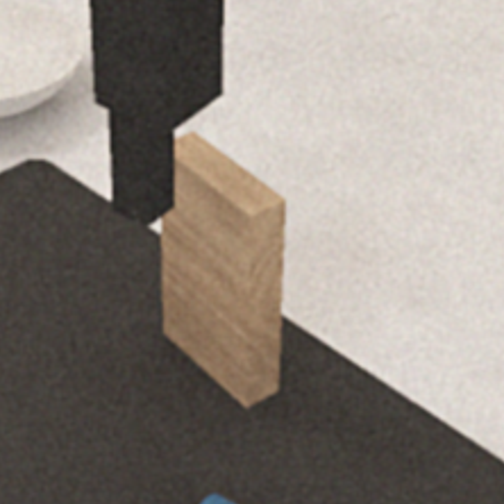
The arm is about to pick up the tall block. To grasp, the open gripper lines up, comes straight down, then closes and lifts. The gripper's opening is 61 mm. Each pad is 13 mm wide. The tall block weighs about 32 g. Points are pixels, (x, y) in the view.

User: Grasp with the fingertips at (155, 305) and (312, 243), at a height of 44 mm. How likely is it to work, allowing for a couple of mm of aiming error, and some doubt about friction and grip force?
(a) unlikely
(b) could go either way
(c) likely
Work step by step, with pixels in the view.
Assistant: Way in: clear.
The fingers overlap it by 36 mm from their tips.
Width at the pads: 14 mm
Once gripped, the pads press on it head-on.
Weight: about 32 g
Center of mass: (220, 271), 8 mm horizontally from the middle of where it's gripped
The pads can hold that.
Answer: c
